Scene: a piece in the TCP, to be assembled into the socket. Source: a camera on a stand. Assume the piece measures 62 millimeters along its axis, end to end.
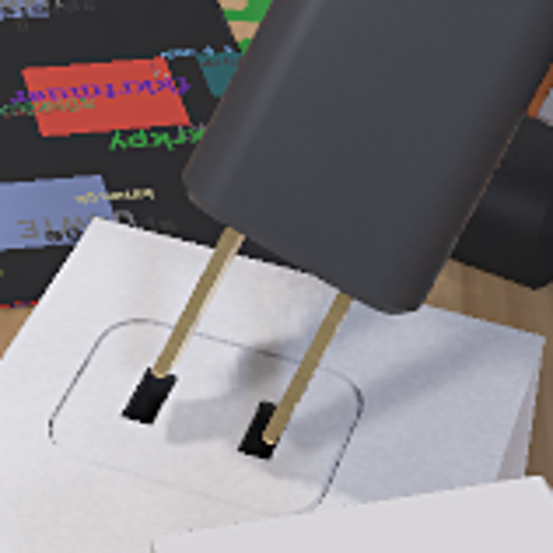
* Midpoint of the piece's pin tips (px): (217, 402)
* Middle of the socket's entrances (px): (207, 413)
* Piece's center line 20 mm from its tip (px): (307, 232)
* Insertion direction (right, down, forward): [-0.02, 0.89, 0.45]
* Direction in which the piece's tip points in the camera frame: [-0.44, 0.89, 0.13]
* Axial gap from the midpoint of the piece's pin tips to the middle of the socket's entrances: 4.3 mm
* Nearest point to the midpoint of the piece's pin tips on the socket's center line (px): (209, 381)
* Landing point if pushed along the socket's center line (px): (215, 434)
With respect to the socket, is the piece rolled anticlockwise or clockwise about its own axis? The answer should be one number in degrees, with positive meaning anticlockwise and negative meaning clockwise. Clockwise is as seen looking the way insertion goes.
0.0
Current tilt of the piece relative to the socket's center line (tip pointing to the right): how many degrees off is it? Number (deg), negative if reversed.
-23.2
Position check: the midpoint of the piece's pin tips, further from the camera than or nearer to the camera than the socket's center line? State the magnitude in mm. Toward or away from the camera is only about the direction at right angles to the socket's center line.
3.1 mm nearer
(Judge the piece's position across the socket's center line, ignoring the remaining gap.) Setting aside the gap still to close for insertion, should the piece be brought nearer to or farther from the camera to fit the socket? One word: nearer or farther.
farther
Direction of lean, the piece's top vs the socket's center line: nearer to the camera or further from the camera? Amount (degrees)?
21.1° further
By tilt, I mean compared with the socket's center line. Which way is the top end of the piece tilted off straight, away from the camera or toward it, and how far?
Away from the camera, 21.1 degrees
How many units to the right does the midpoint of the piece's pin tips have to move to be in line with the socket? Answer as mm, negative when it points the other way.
-1.0
